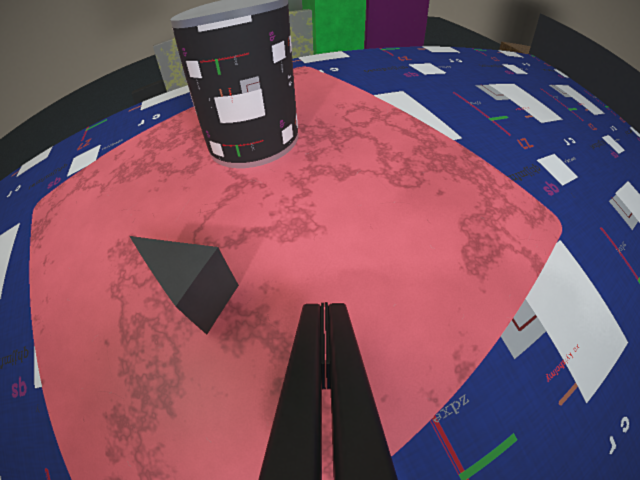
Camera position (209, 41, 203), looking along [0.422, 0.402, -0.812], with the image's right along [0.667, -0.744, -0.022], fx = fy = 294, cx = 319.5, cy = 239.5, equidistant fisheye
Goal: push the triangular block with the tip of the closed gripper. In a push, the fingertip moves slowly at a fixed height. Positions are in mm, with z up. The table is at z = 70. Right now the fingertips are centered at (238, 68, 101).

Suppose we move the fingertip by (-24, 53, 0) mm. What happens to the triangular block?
It slides along with almost no turn.

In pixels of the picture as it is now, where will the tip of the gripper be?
(193, 272)

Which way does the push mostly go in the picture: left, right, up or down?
left

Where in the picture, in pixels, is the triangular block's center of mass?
(185, 280)
